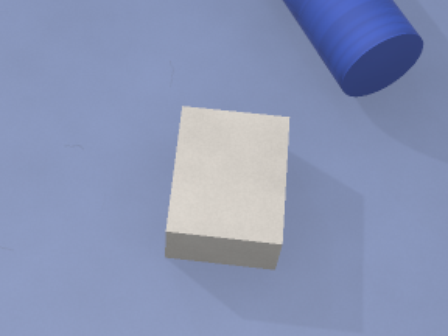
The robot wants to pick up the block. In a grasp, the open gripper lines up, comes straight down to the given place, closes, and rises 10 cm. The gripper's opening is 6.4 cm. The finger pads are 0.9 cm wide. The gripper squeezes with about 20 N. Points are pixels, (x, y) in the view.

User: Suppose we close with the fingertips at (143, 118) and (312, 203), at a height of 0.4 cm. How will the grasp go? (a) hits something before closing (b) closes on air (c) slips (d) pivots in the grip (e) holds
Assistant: e
